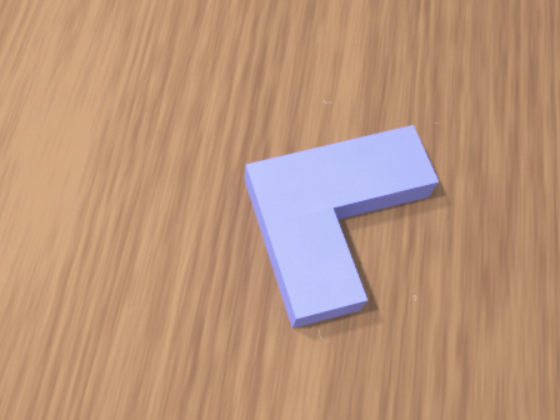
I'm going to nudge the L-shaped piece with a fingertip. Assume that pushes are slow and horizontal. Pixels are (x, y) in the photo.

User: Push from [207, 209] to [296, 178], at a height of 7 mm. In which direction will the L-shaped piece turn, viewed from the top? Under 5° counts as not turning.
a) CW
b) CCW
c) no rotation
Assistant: a
